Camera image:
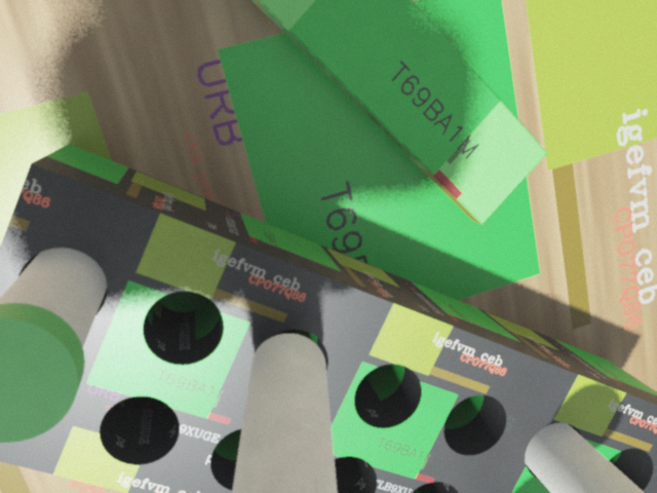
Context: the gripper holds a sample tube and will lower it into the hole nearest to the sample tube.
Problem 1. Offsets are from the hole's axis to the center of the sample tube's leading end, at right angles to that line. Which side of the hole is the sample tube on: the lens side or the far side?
the lens side
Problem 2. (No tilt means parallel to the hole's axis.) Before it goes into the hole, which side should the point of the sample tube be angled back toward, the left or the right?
It should be angled back toward the left.
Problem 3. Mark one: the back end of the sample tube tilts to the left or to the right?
left
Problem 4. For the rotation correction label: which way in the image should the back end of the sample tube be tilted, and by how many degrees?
Right, 10°
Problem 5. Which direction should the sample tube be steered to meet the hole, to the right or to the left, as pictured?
It should be steered to the right.
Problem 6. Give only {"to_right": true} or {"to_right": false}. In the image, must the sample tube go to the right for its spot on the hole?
{"to_right": true}
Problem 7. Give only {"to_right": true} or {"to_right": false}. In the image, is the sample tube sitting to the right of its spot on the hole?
{"to_right": false}
